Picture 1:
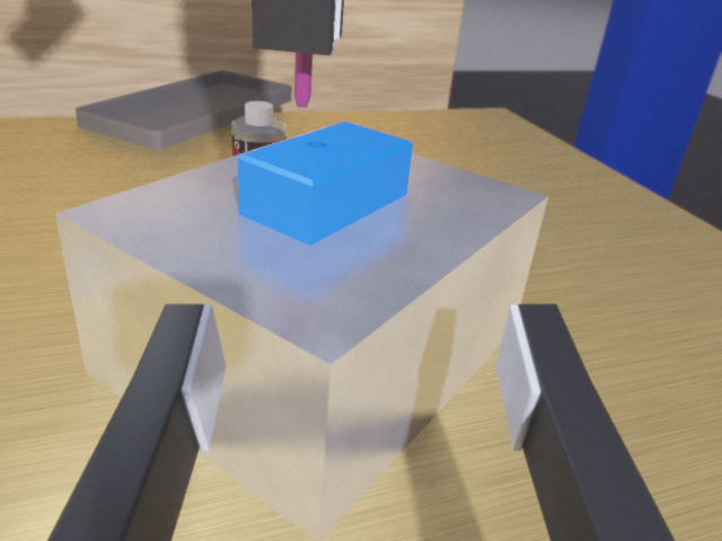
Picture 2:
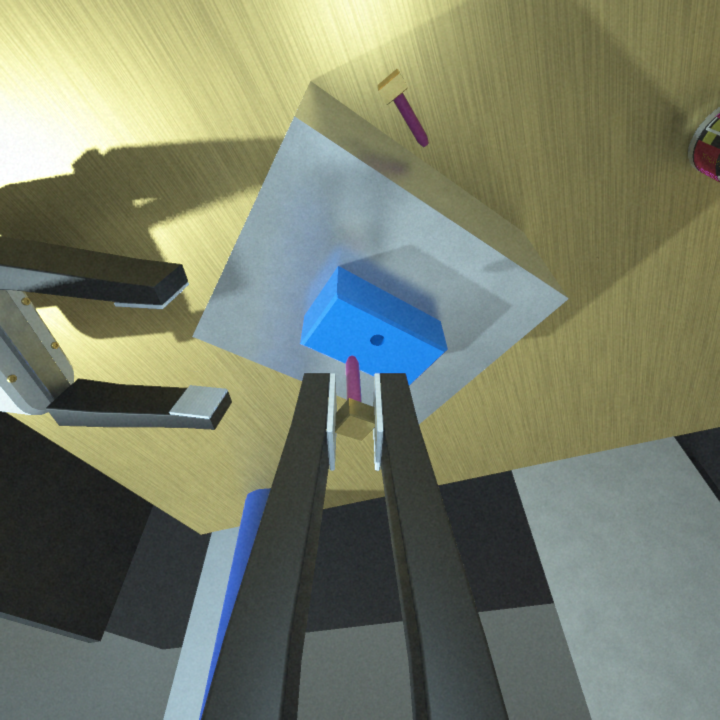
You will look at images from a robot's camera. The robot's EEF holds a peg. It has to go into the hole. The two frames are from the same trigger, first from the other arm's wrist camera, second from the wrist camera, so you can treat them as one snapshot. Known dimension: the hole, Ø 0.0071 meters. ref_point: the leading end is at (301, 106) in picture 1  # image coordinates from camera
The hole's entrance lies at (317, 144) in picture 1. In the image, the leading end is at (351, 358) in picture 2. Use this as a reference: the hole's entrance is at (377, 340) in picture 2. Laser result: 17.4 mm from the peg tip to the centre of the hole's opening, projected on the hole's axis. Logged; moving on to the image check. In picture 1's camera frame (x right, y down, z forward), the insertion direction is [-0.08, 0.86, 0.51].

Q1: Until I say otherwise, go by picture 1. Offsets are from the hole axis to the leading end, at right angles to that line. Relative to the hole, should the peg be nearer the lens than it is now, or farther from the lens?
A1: Farther

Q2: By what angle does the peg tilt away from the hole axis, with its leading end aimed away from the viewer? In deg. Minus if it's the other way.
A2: -2

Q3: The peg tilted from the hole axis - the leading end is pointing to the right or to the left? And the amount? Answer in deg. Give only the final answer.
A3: 1° left

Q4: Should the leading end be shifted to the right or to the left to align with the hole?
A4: right

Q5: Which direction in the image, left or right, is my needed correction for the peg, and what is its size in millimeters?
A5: Right, 6 mm
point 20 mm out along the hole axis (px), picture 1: (319, 91)
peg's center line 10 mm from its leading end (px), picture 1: (303, 77)
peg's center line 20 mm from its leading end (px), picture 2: (353, 393)
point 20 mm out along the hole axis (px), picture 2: (379, 370)
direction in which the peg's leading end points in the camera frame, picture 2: [-0.04, -0.68, 0.73]
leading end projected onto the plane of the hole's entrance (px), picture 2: (352, 332)
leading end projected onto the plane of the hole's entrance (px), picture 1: (300, 153)

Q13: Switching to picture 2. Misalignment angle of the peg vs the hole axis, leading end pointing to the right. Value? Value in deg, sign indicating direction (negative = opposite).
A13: -2

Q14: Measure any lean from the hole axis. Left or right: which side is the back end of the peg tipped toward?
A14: Right
